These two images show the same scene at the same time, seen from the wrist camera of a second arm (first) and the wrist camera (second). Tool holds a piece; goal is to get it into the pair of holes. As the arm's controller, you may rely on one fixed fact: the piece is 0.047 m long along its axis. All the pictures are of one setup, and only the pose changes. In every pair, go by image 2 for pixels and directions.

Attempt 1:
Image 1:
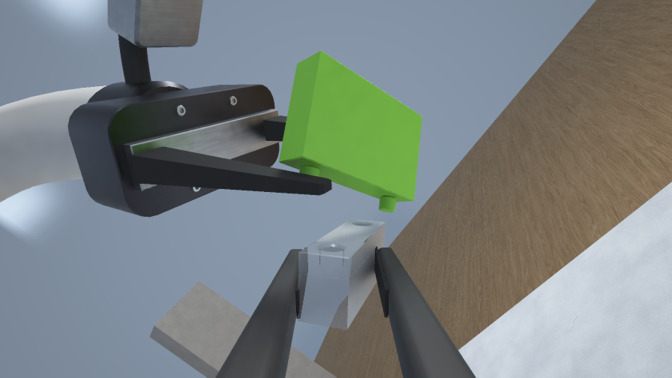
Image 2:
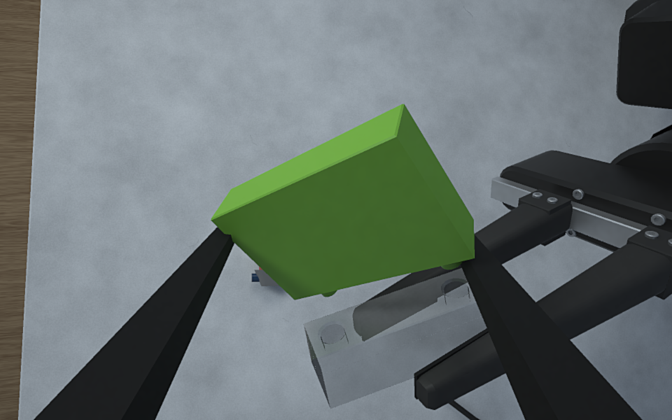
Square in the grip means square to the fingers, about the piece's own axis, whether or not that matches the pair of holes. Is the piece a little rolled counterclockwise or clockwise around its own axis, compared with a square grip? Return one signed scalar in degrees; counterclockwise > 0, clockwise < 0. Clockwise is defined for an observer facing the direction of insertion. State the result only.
-15
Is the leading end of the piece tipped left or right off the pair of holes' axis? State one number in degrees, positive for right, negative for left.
21
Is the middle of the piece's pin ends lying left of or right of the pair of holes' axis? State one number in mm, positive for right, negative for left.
-0.1
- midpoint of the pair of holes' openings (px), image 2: (394, 309)
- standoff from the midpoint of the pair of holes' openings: 14.3 mm

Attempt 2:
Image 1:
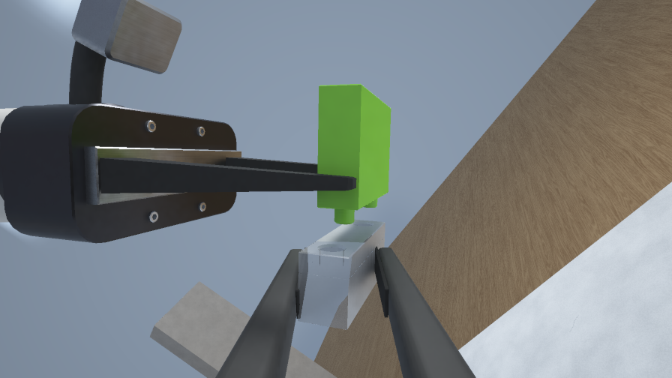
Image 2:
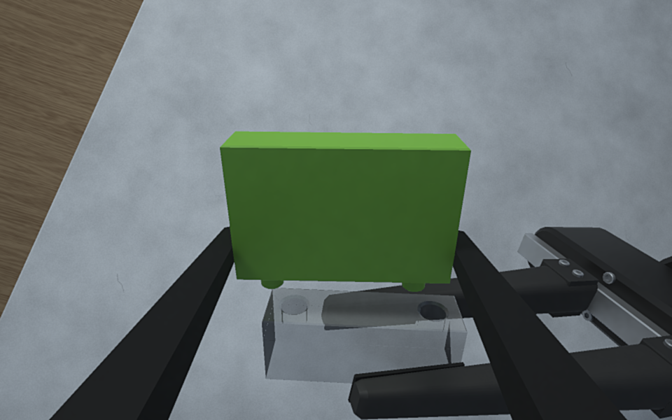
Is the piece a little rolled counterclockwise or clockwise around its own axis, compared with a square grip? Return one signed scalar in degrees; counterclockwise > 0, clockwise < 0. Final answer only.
0
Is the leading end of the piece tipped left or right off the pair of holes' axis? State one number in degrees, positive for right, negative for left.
1
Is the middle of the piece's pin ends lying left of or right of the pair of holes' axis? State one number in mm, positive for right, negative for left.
-6.9
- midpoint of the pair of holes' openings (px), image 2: (363, 307)
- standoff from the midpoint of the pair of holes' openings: 7.2 mm
